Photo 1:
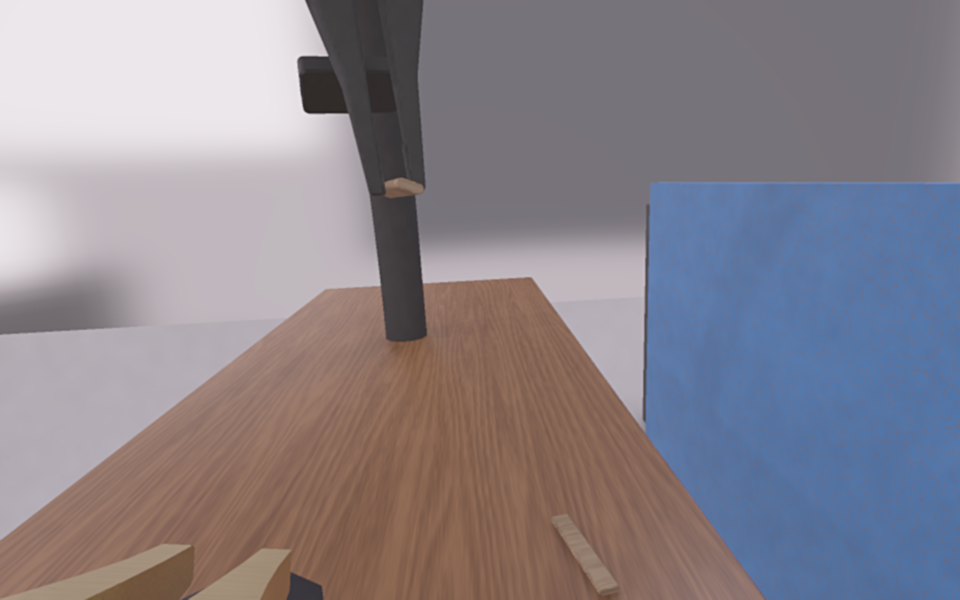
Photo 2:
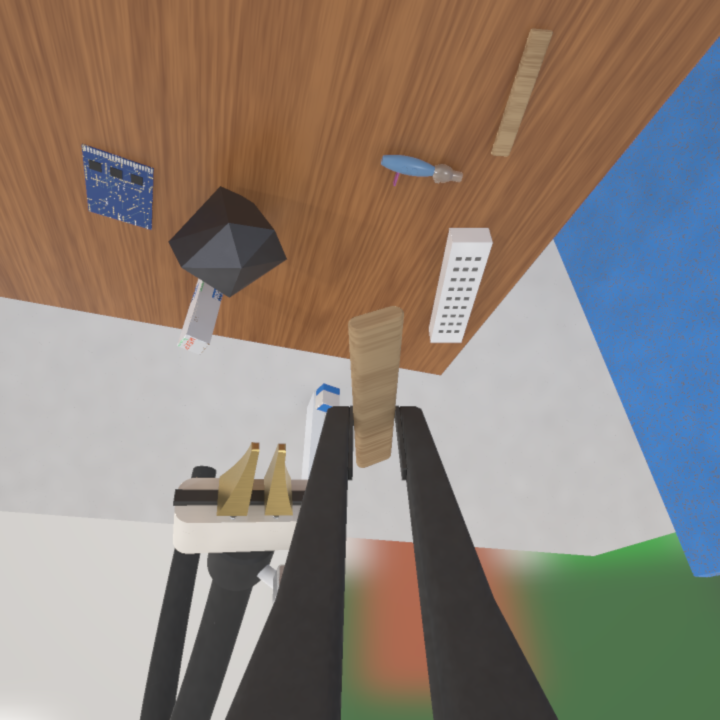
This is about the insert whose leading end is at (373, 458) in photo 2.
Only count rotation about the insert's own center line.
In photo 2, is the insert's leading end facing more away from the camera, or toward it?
away

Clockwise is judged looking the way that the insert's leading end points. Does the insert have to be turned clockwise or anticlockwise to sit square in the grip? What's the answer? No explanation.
clockwise
